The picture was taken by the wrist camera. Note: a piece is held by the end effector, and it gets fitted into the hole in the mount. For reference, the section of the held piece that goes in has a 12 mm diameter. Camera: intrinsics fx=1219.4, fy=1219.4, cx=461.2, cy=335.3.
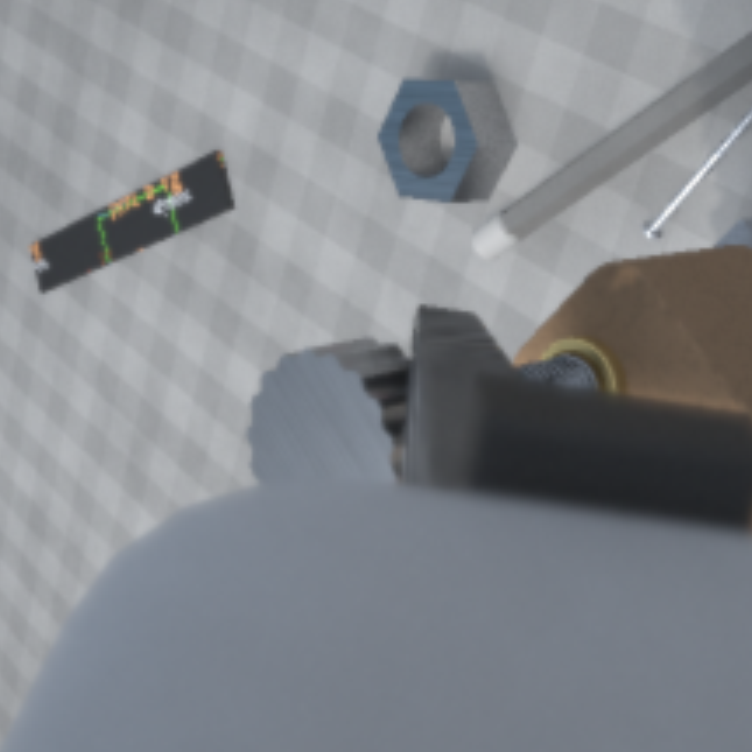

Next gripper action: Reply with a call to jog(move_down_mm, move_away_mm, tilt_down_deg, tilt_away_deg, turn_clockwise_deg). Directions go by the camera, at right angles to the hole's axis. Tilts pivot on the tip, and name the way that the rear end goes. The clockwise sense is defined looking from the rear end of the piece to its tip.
jog(0.0, 0.4, 0, 0, 0)
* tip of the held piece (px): [571, 388]
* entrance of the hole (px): [573, 388]
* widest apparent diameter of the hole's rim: 79 px
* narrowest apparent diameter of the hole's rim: 63 px
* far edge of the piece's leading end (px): [545, 395]
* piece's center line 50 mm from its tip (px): [357, 446]
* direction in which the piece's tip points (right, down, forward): [0.65, -0.12, 0.75]
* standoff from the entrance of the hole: 1.2 mm
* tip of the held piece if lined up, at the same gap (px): [569, 389]
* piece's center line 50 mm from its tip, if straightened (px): [357, 445]
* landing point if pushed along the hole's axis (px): [575, 387]
